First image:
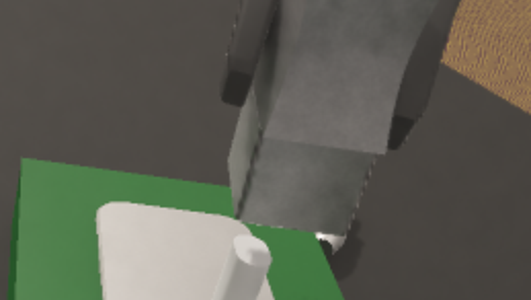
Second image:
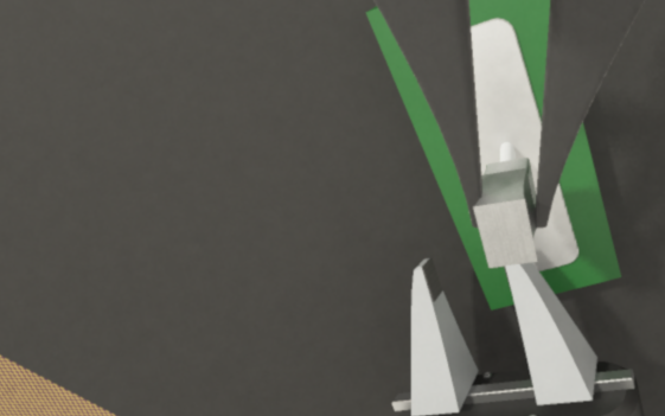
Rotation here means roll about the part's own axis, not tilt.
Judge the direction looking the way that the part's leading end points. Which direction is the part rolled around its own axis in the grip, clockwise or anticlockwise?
Anticlockwise
